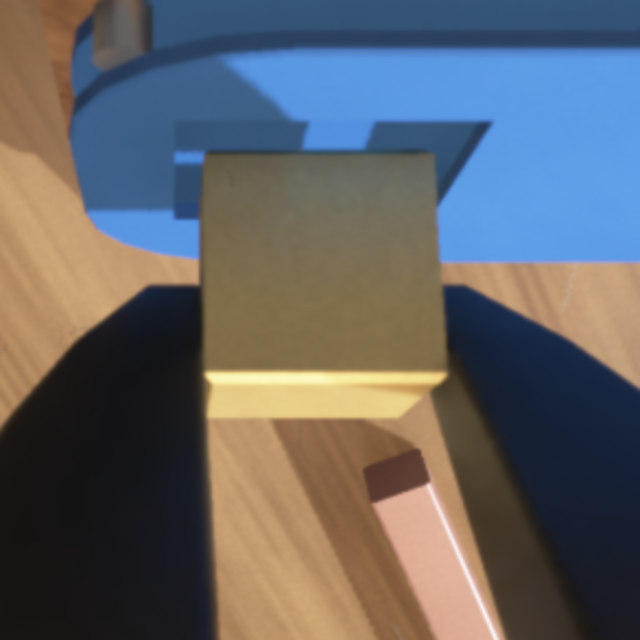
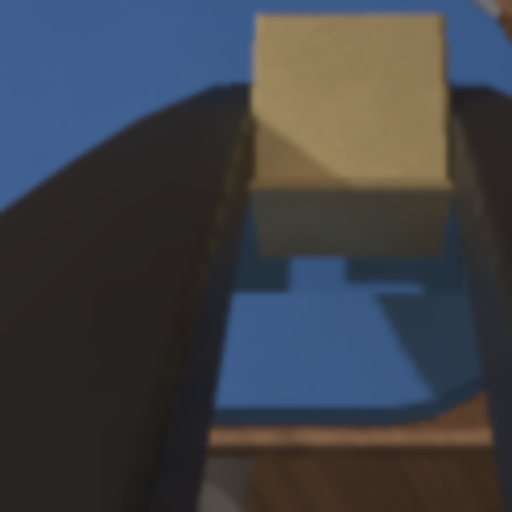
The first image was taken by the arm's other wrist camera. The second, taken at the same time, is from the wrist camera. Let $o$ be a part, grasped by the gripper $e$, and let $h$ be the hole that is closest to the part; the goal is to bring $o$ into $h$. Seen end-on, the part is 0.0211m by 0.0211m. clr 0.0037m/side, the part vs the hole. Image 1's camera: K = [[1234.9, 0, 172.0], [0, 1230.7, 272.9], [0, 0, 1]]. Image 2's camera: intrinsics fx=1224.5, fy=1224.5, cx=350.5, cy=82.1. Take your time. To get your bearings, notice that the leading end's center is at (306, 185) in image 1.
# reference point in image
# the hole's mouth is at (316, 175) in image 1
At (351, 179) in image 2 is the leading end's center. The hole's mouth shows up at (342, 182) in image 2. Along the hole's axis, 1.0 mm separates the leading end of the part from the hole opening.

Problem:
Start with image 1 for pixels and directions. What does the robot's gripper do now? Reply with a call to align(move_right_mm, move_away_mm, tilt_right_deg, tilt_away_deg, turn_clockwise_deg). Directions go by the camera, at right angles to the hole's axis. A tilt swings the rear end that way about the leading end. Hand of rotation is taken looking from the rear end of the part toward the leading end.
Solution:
align(1.0, 0.1, 0, 0, 0)

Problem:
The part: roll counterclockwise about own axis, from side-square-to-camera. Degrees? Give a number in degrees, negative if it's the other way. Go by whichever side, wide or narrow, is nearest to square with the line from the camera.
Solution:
-6.6
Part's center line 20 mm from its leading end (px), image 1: (312, 383)
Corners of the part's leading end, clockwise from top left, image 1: (210, 149), (424, 149), (388, 216), (205, 216)
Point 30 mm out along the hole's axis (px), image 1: (326, 477)
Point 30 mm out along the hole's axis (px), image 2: (340, 59)
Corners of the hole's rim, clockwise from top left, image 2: (232, 81), (453, 81), (463, 293), (220, 293)
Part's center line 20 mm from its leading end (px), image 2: (350, 101)
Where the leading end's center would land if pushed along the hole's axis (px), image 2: (351, 182)
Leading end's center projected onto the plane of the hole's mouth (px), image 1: (306, 175)

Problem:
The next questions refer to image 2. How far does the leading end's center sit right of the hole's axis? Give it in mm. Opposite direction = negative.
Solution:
+1.1

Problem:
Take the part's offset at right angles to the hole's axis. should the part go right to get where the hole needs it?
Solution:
no
